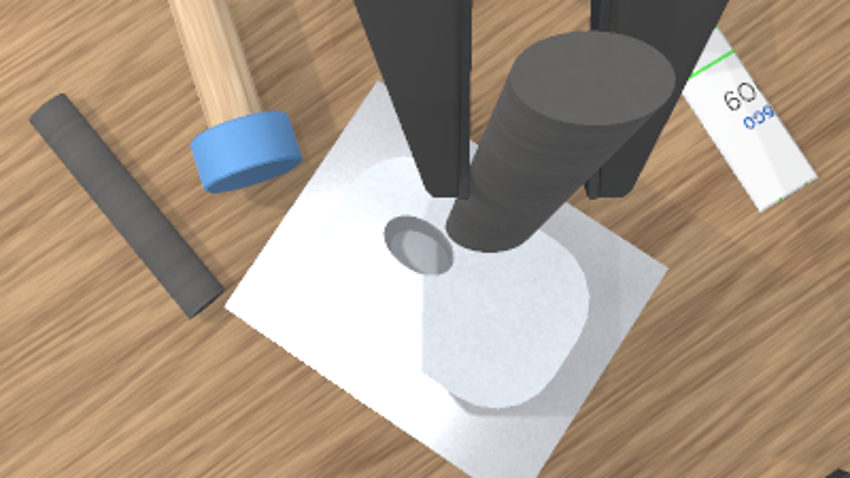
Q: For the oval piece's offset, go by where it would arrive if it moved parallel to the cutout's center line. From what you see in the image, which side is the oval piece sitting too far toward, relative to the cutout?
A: The right
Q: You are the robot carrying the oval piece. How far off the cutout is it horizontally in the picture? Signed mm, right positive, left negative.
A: +9.0 mm
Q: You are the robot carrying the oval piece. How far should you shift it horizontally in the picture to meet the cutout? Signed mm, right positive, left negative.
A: -9.0 mm
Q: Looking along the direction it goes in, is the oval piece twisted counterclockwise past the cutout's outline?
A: Yes.
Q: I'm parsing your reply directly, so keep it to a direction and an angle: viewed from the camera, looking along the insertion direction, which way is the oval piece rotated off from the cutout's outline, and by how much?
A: counterclockwise 33°
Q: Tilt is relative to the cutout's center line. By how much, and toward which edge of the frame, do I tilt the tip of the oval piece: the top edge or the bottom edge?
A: 4° toward the top edge
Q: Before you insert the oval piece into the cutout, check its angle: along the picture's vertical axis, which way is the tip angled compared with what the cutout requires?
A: Down
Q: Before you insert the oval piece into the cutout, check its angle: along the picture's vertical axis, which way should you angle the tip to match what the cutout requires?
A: Up
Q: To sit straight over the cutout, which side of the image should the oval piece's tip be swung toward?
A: Right
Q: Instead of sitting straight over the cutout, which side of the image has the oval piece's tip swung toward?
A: Left
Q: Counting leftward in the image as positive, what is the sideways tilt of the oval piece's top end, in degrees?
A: -3°
